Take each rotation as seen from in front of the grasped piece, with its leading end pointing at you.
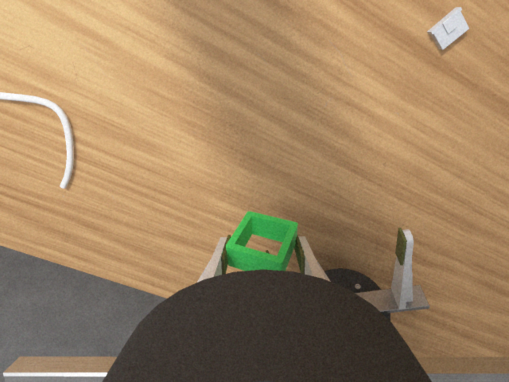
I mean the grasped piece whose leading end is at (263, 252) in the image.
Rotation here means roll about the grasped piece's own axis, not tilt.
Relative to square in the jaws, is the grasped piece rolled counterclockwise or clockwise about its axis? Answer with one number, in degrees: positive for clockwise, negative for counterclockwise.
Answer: -21
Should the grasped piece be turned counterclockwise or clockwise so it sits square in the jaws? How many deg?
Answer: clockwise, 21°
